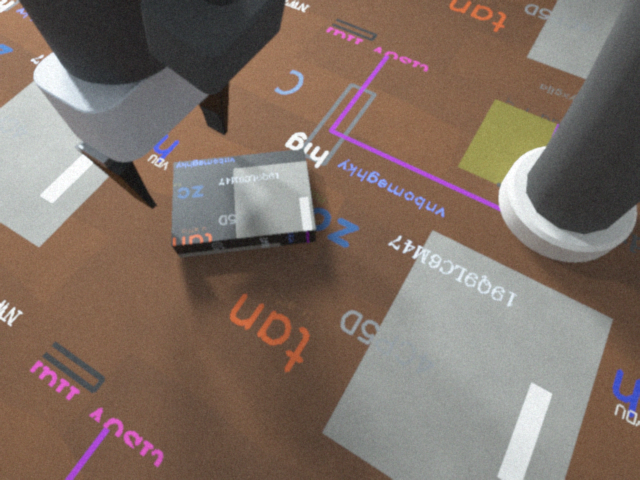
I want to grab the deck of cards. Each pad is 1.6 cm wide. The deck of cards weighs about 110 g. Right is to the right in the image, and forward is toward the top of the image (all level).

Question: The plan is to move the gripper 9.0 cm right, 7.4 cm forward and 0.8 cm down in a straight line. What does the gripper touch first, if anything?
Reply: Nothing
